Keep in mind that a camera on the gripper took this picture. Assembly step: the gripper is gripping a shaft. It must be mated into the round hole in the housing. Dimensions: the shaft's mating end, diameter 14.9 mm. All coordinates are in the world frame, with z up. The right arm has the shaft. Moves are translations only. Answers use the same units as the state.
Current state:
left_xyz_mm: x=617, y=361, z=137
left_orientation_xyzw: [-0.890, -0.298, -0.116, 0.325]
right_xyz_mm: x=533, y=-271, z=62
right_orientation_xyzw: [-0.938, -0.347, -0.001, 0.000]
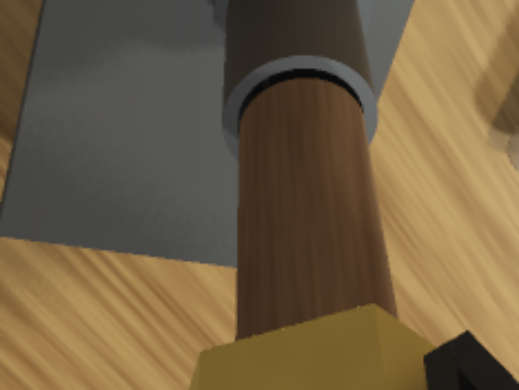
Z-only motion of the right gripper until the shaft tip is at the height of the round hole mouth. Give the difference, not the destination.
x=0, y=0, z=-2
